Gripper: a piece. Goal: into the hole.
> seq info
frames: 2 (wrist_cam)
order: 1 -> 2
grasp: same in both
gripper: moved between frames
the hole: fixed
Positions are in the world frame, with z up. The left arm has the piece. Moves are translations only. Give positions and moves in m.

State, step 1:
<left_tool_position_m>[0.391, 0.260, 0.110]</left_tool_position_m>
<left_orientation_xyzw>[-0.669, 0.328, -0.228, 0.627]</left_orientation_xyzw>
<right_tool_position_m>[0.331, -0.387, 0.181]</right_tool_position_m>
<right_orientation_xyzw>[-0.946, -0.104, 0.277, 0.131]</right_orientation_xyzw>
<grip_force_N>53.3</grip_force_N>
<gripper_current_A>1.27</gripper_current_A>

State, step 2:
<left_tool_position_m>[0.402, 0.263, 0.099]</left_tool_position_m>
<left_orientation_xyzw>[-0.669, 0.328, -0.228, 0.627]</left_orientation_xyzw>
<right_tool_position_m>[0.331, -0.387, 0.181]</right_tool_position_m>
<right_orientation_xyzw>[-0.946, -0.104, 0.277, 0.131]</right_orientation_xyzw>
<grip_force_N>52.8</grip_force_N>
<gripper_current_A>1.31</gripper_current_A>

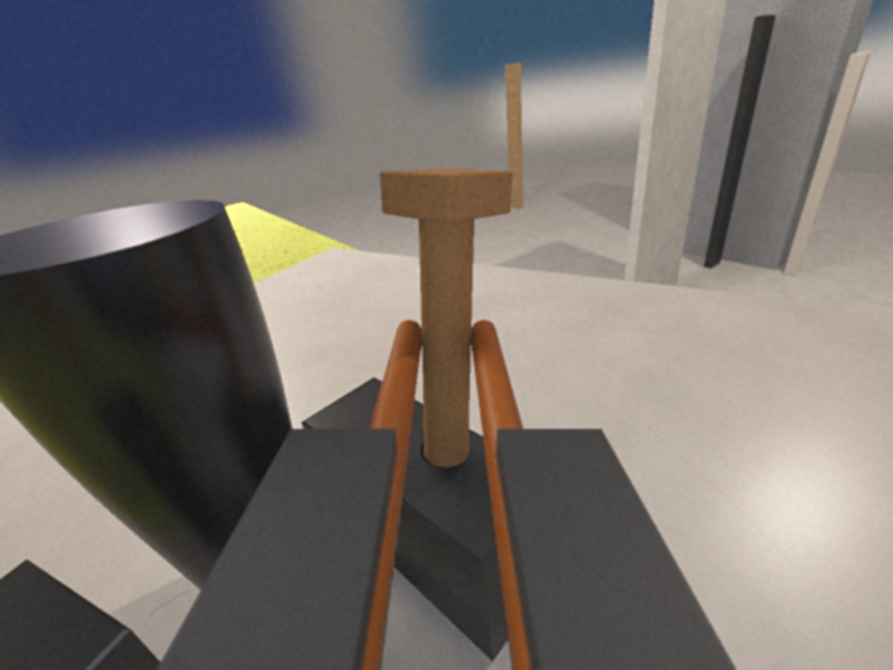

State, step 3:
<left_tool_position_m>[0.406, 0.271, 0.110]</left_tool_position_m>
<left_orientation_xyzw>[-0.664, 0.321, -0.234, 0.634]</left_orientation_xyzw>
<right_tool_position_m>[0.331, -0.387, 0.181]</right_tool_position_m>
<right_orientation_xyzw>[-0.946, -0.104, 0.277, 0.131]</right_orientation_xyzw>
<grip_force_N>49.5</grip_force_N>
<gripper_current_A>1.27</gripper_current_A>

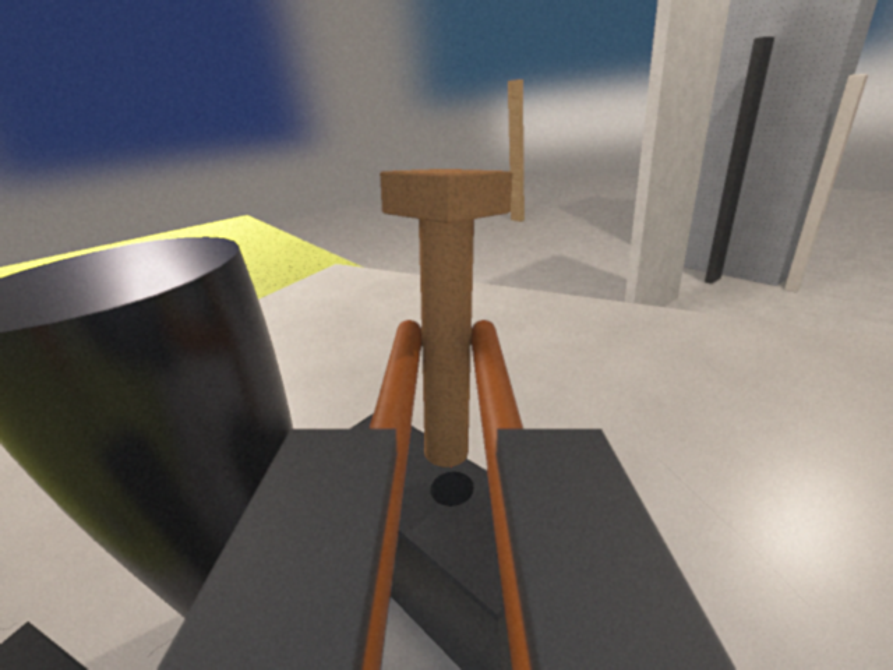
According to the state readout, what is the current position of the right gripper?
[0.331, -0.387, 0.181]
